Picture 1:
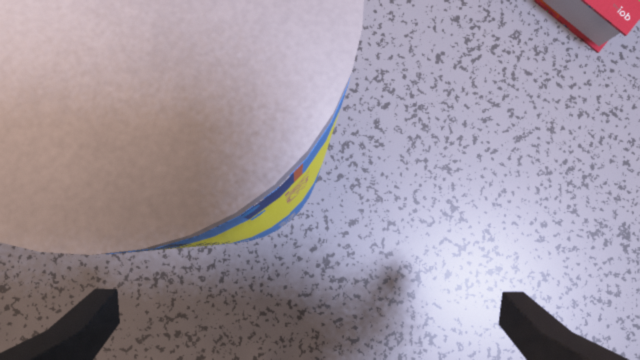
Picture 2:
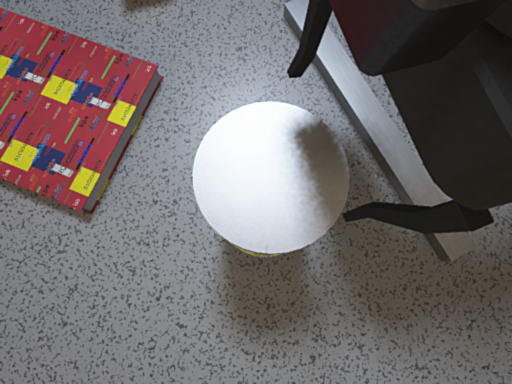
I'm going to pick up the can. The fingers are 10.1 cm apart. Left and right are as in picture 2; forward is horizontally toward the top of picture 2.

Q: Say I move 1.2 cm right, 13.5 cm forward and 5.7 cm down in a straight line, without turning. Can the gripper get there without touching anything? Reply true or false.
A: false
